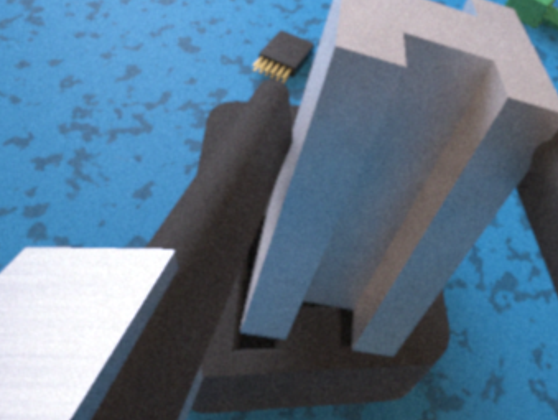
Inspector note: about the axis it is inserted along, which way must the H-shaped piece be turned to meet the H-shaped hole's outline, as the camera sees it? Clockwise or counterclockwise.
counterclockwise
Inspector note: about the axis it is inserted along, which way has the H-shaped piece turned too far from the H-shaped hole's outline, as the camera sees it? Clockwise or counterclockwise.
clockwise
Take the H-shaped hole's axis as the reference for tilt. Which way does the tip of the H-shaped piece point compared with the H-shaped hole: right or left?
Left
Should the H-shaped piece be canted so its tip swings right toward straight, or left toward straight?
Right
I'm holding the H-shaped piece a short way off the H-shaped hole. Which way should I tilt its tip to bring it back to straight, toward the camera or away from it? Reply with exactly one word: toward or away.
away
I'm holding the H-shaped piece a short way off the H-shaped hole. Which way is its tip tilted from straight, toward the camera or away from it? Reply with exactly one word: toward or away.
toward
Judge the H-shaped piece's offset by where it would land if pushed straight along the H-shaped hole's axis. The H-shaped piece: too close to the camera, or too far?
Too close
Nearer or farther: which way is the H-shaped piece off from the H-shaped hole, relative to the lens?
Nearer
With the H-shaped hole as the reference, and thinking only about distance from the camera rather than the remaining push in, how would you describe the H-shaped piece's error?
Closer to the camera than the target
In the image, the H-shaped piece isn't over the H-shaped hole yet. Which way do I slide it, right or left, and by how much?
Left, 4.4 mm
